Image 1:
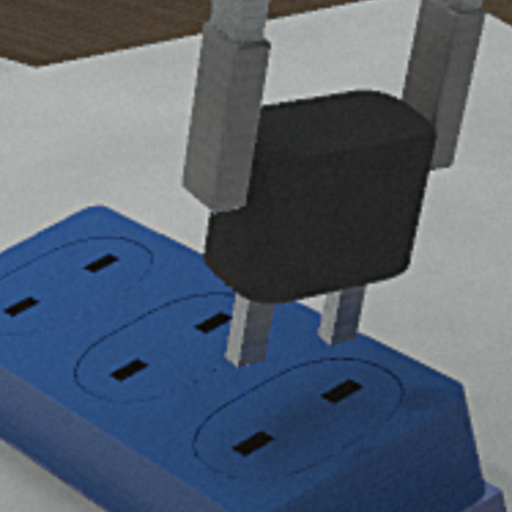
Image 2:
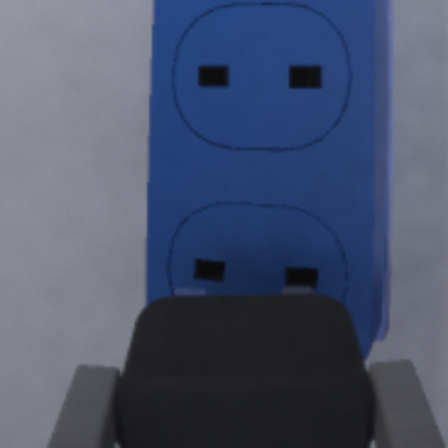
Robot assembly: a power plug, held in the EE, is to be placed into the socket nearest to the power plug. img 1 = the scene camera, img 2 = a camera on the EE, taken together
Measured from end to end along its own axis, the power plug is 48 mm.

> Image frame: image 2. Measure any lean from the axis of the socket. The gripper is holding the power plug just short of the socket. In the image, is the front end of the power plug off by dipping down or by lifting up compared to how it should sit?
up
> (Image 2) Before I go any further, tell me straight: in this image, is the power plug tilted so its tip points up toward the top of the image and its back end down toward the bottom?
Yes
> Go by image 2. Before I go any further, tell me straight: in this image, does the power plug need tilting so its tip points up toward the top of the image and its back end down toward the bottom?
No
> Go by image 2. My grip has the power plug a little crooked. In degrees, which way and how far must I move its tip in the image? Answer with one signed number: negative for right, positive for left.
-17°
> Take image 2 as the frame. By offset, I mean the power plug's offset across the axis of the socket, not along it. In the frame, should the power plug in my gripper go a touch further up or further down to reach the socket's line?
up
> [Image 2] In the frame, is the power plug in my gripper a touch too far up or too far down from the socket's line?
down
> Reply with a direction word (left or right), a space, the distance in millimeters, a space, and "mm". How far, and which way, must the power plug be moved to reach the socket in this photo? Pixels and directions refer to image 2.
left 1.9 mm
